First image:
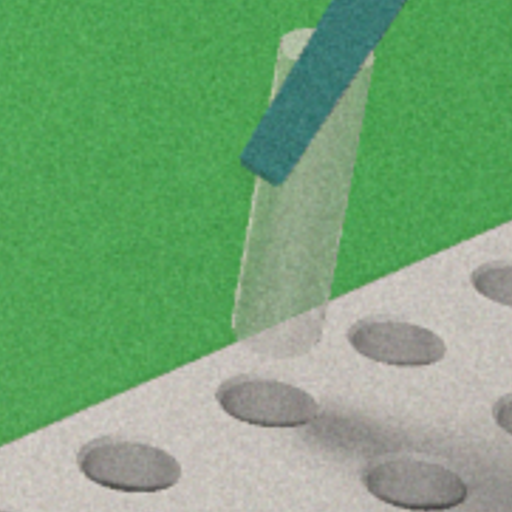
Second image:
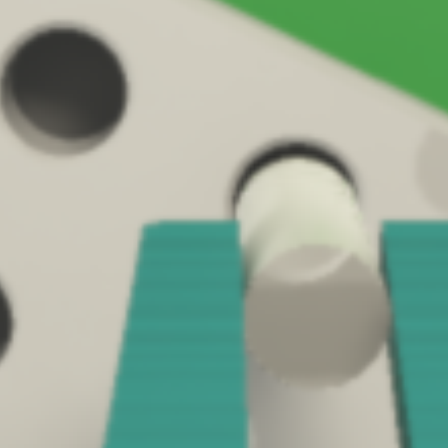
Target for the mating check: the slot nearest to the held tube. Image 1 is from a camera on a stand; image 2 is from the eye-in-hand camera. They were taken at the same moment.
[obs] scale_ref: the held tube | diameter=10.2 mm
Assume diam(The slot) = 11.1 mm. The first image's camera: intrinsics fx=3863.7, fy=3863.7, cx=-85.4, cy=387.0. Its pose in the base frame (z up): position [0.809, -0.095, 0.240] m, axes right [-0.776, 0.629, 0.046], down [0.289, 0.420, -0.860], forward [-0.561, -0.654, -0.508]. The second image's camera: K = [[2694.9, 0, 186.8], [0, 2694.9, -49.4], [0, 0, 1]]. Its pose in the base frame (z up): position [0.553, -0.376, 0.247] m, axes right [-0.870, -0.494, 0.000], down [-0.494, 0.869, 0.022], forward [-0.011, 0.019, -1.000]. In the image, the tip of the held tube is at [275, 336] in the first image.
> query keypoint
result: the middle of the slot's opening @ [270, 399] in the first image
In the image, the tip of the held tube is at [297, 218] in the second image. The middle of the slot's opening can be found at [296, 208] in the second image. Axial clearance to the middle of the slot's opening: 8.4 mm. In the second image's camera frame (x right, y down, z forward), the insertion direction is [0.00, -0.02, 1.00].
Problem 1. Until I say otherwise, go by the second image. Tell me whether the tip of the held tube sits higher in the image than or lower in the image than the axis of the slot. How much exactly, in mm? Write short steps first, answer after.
Tip at [297, 218], slot at [296, 208]
Gap along the axis ≈ 8.4 mm
Pushed straight in, it lands at [293, 206]
Its miss has a component of 1.6 px toward the top of the picture
Scale that way ≈ 11.66 px/mm
Offset = 1.6 / 11.66 = 0.1 mm
Answer: higher, 0.1 mm
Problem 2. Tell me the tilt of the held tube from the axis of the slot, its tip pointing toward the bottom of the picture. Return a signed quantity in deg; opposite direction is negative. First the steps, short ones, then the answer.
Tip at [297, 218]
30 mm back along its center line: [312, 297]
If it were straight, that would be at [314, 269]
The difference has a component of 27.5 px toward the bottom of the picture
At about 13.98 px/mm, that's 27.5 / 13.98 = 2.0 mm
Its rear end leans asin(2.0 / 30) = 4° that way, so its tip points toward the top of the picture
Answer: -4
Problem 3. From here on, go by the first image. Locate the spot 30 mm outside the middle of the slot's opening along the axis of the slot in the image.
[295, 165]
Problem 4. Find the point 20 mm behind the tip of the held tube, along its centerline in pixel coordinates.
[303, 182]
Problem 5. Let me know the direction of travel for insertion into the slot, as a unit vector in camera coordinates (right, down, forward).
[-0.05, 0.86, 0.51]
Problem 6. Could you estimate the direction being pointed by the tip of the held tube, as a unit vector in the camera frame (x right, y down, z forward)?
[-0.11, 0.84, 0.53]
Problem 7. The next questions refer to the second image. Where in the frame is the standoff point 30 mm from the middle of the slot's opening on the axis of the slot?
[313, 255]
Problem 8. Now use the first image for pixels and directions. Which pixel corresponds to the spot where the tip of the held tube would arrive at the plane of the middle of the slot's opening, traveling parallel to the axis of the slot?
[268, 400]
